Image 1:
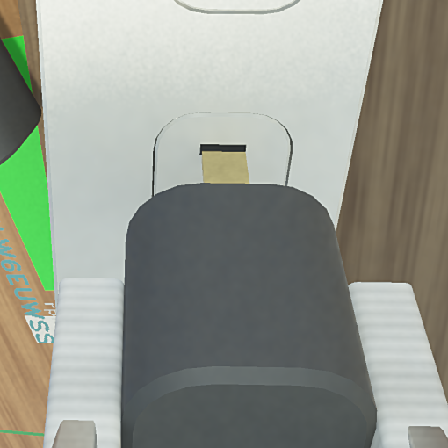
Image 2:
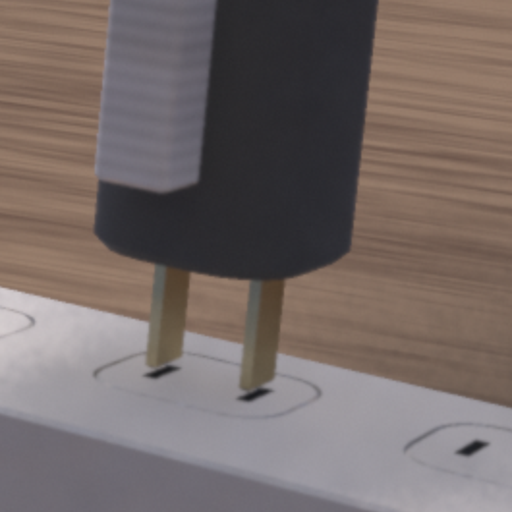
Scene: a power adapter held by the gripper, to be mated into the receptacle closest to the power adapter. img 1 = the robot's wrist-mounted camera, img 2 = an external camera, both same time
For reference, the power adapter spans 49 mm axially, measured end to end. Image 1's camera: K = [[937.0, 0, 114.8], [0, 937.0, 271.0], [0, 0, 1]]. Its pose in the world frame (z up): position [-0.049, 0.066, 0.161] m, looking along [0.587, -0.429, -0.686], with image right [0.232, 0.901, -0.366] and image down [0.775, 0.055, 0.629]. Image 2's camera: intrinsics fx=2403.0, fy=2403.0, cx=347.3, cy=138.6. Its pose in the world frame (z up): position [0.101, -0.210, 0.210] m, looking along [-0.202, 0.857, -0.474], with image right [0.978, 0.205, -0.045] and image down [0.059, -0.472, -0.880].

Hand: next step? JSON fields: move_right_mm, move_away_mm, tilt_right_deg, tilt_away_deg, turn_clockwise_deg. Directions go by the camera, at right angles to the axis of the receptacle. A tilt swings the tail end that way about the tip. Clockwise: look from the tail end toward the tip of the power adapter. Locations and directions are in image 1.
{"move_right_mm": 0.0, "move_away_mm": -0.1, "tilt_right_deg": 0, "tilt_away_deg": 0, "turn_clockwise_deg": 0}
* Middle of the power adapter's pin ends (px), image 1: [220, 189]
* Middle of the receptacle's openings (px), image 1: [219, 184]
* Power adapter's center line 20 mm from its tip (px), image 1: [228, 279]
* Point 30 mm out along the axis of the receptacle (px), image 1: [233, 326]
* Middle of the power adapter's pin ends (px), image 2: [209, 374]
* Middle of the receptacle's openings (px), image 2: [208, 383]
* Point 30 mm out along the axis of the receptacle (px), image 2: [233, 137]
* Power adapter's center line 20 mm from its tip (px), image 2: [226, 211]
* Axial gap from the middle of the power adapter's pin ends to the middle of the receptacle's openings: 1 mm
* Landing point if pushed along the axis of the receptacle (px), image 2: [208, 383]
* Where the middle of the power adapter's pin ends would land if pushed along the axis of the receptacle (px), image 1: [219, 184]
